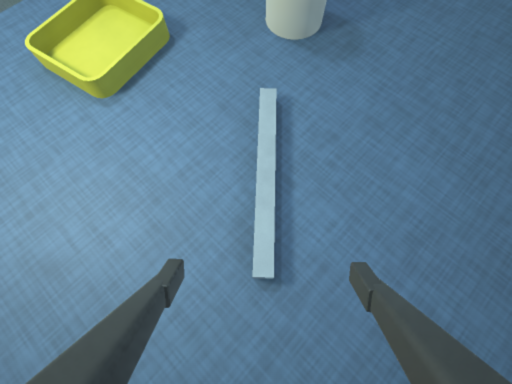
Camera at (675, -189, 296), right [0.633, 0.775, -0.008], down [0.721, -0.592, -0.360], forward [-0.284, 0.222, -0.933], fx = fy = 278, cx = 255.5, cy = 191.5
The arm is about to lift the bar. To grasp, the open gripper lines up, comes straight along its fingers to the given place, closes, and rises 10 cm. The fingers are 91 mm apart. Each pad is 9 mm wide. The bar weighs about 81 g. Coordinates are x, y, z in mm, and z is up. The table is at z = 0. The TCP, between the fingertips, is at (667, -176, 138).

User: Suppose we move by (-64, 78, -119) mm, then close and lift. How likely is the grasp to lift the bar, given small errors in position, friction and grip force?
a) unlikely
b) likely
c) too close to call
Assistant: b

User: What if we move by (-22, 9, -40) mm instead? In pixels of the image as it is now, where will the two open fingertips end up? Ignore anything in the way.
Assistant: (191, 241) and (318, 244)

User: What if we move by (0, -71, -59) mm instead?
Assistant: (120, 344) and (251, 347)
